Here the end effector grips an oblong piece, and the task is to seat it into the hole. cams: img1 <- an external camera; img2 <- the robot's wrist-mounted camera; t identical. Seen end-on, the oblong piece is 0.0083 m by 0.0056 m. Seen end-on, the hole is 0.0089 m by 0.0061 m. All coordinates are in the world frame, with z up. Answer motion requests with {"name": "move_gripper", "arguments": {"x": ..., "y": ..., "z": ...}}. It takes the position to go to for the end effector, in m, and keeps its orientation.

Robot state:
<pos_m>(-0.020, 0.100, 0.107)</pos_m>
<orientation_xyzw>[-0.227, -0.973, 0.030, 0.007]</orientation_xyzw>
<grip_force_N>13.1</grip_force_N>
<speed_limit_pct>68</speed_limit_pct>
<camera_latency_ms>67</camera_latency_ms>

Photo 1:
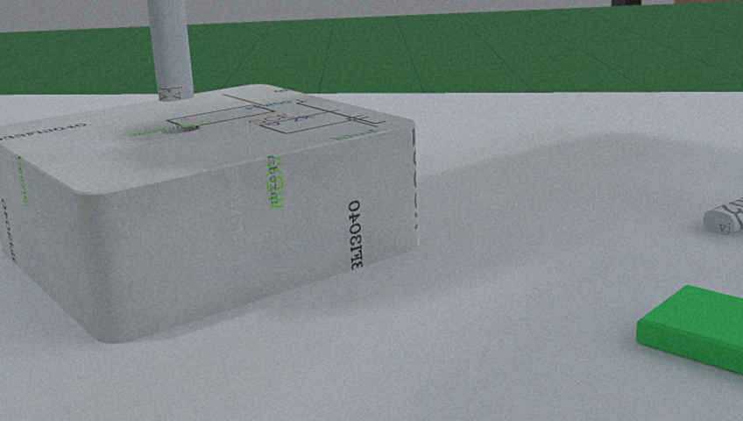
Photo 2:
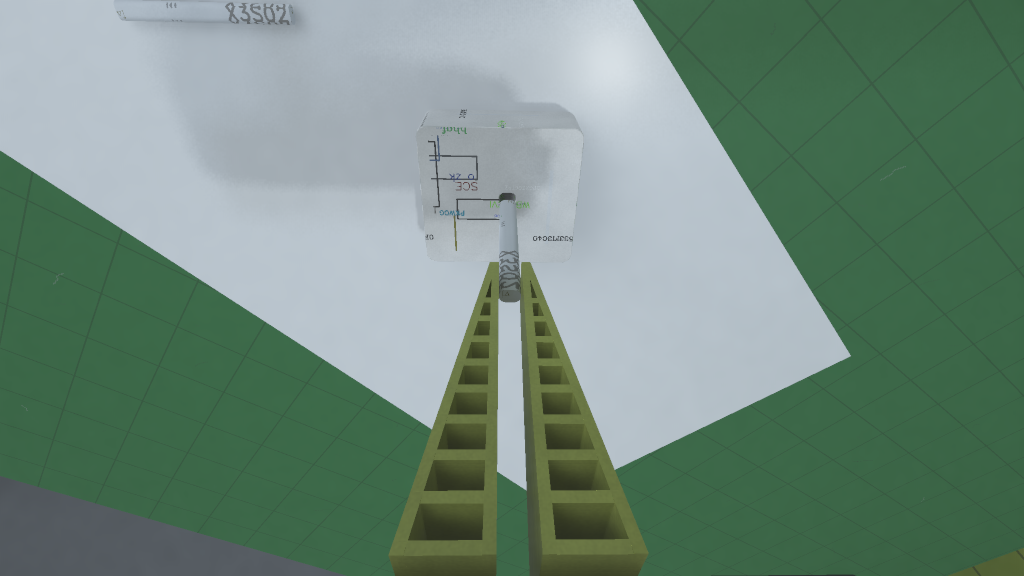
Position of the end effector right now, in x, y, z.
(-0.020, 0.100, 0.107)

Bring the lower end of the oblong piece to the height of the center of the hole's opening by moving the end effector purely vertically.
{"name": "move_gripper", "arguments": {"x": -0.020, "y": 0.100, "z": 0.100}}
